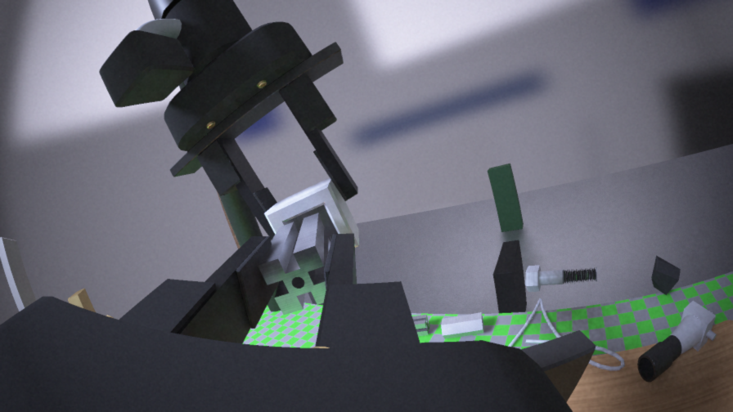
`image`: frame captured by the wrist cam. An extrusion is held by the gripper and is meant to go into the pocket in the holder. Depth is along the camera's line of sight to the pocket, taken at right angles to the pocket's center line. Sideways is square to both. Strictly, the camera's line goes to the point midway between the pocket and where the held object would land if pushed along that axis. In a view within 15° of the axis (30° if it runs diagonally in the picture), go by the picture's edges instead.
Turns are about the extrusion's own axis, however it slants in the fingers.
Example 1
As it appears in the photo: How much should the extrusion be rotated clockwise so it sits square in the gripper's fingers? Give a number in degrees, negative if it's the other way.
16

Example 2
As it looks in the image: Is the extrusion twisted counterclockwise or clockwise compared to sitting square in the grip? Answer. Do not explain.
counterclockwise
